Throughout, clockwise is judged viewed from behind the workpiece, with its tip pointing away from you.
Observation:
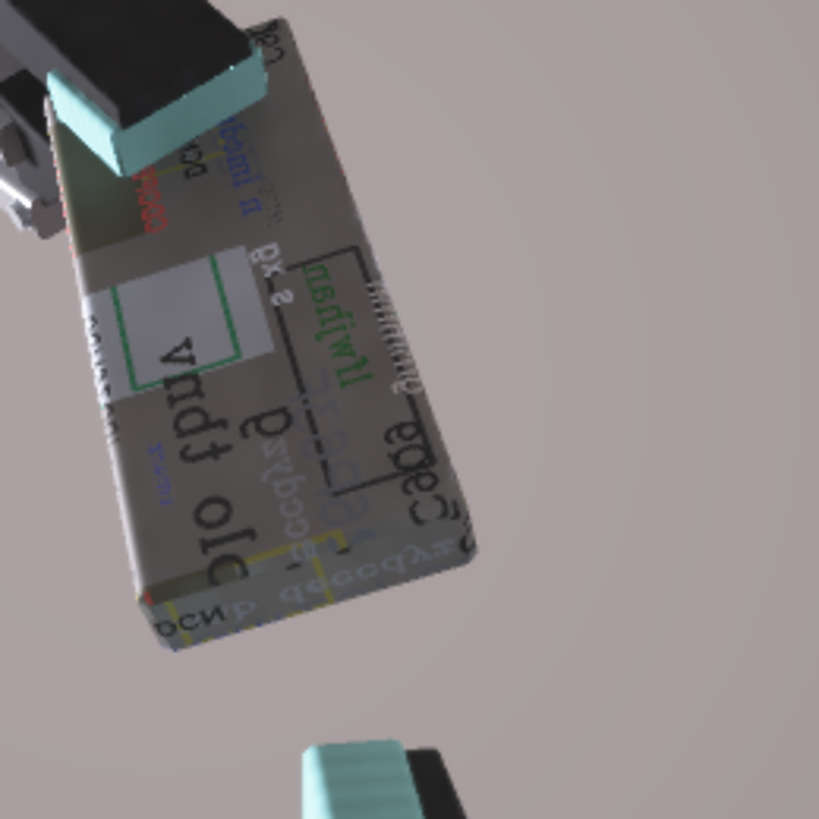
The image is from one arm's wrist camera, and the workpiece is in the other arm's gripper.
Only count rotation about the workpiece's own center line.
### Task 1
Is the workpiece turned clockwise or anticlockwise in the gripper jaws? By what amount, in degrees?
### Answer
Clockwise, 5 deg
